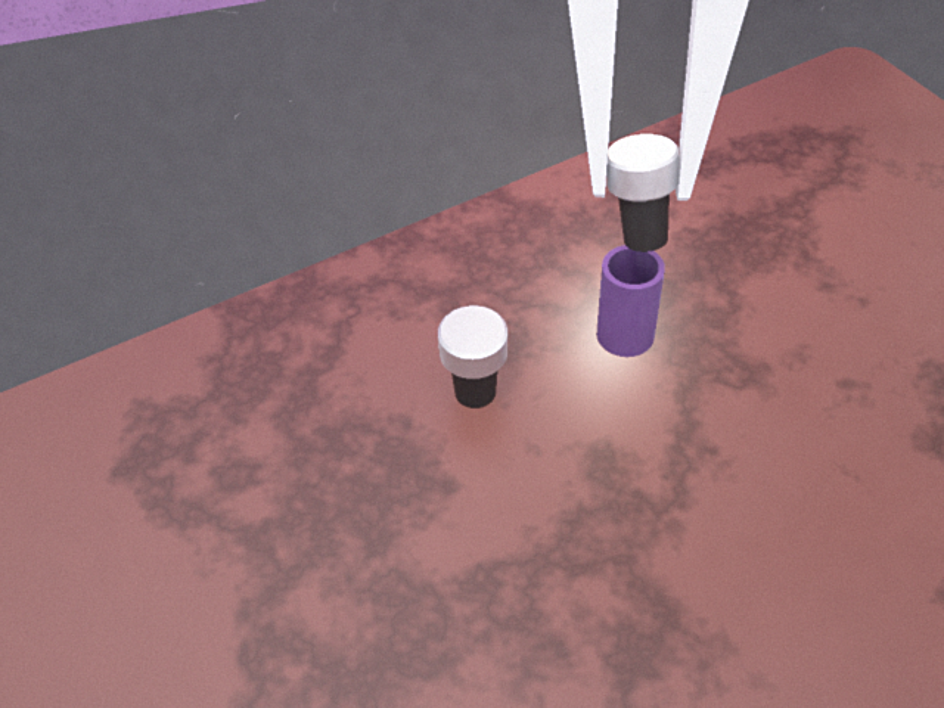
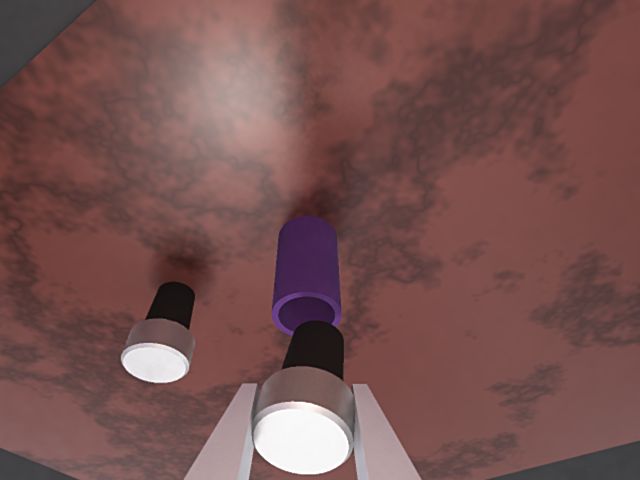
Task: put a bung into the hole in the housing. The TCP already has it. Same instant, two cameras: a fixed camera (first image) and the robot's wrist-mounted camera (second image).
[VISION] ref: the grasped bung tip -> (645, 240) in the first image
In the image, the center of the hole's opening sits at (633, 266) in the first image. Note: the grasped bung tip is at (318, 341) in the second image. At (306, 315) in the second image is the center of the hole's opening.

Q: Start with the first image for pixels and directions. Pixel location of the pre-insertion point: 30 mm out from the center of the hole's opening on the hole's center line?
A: (641, 196)
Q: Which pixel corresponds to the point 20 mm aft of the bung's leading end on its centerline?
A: (643, 184)
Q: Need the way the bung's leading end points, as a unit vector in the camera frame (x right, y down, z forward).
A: [0.14, 0.79, 0.60]
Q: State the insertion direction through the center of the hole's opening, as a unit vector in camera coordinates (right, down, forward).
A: [0.04, 0.64, 0.76]
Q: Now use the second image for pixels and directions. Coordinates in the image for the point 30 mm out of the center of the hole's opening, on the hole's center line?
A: (305, 414)
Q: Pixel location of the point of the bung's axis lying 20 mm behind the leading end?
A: (308, 399)
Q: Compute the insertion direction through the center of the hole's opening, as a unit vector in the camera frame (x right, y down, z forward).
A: [-0.01, -0.65, 0.76]
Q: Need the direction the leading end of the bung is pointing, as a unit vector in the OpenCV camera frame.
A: [0.11, -0.47, 0.88]
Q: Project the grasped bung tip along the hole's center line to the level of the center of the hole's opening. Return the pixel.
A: (317, 311)
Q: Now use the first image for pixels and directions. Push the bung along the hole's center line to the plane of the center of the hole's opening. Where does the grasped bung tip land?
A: (643, 262)
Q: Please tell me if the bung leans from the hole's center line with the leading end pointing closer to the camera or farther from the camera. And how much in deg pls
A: 11° closer
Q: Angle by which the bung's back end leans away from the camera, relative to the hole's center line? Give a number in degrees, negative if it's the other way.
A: 11
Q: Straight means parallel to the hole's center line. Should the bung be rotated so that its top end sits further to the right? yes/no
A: yes
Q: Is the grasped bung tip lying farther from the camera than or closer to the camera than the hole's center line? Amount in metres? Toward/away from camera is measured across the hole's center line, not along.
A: 0.002 m farther
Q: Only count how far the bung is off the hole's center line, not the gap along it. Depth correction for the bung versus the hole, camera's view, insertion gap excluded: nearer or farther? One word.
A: nearer
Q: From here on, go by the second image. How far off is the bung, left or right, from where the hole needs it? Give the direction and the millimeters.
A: 3 mm right
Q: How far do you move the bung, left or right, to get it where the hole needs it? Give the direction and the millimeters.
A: 3 mm left
